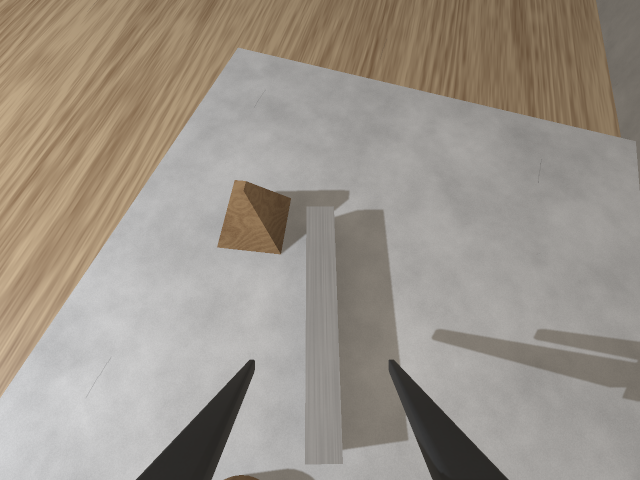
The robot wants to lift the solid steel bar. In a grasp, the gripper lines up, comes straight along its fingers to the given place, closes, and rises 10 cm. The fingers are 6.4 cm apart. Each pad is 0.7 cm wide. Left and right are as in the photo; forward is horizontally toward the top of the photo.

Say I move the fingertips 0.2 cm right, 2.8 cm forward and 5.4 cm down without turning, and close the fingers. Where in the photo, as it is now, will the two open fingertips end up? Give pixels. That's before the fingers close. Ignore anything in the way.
[277, 321] and [371, 321]

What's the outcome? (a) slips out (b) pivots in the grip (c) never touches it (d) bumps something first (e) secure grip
e

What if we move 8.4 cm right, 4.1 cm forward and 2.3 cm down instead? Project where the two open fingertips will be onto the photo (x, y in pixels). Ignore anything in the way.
[407, 291] and [514, 291]

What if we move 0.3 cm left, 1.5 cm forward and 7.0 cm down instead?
[272, 343] and [362, 343]

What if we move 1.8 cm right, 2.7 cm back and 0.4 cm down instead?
[290, 428] and [430, 428]

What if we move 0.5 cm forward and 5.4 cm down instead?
[272, 358] and [370, 358]

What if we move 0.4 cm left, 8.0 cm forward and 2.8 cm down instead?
[267, 236] and [363, 236]

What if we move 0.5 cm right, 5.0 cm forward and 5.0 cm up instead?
[252, 224] and [415, 223]

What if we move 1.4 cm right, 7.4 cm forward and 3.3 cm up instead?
[282, 195] and [417, 194]

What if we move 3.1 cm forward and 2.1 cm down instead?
[266, 308] and [376, 308]
